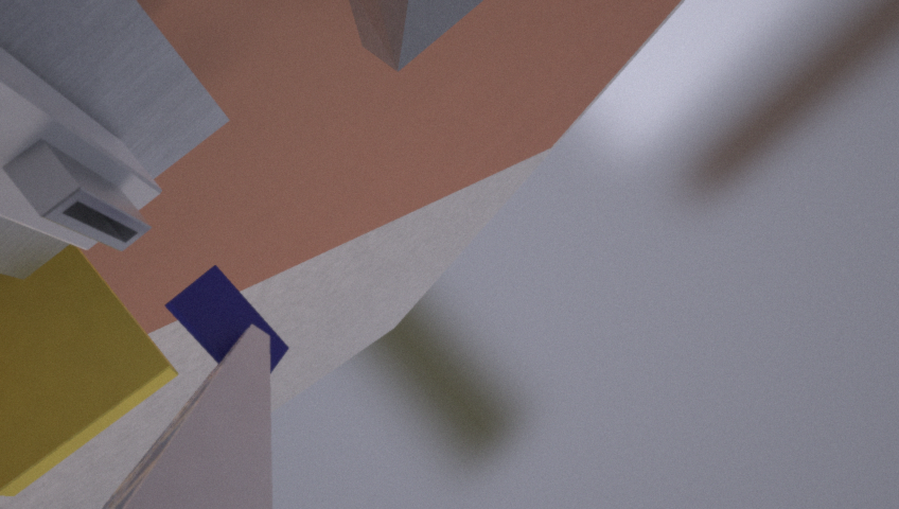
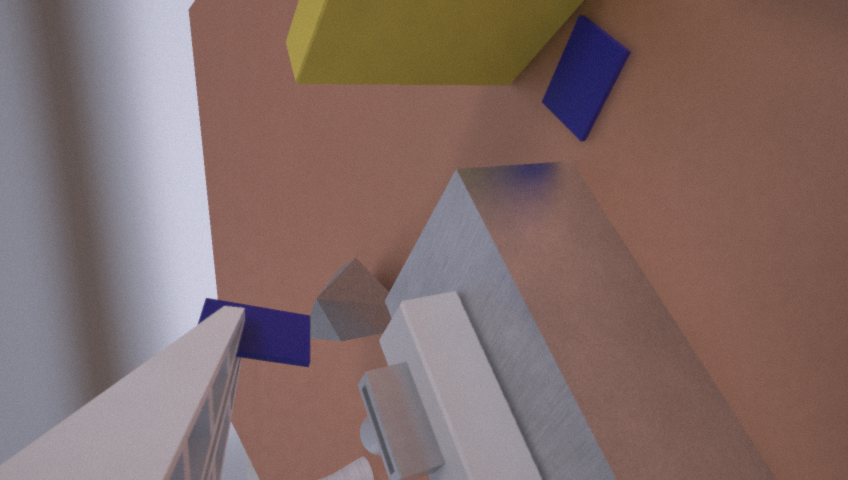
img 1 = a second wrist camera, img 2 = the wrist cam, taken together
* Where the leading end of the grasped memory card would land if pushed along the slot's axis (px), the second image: [344, 332]
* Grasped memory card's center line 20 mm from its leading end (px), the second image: [241, 329]
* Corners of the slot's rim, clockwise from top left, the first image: [61, 212], [77, 200], [138, 232], [125, 242]
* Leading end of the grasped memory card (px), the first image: [191, 283]
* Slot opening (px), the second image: [377, 428]
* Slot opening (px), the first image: [103, 223]
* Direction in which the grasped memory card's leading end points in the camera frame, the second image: [0.94, 0.20, 0.28]

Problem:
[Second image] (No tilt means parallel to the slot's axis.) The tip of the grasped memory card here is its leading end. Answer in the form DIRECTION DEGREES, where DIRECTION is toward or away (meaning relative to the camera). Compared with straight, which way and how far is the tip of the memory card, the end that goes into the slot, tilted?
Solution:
toward 6

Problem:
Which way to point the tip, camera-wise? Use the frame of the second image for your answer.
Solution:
Away from the camera.

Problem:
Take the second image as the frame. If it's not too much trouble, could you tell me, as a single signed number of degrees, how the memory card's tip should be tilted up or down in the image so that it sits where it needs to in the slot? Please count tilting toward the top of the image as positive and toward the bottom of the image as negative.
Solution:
+21°

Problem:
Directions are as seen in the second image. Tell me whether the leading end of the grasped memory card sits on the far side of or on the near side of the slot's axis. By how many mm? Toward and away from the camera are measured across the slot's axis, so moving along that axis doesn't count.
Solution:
10.6 mm to the far side

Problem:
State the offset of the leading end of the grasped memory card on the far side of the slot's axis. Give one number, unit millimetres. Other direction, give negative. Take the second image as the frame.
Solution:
10.6
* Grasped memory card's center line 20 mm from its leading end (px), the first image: [242, 339]
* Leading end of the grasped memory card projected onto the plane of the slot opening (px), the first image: [166, 252]
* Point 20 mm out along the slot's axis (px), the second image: [309, 448]
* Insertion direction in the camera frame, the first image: [-0.67, -0.73, 0.15]

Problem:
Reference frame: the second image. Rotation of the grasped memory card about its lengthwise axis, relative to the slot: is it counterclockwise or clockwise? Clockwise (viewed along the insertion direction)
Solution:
Counterclockwise

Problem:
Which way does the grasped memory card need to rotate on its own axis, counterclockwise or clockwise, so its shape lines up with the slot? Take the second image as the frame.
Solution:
Clockwise
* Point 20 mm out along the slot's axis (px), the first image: [158, 291]
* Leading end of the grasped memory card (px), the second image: [309, 340]

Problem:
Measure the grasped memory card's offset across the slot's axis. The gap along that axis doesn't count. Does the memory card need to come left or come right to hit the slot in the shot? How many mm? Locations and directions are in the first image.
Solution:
Left, 6.8 mm

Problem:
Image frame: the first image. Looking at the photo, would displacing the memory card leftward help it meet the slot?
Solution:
Yes
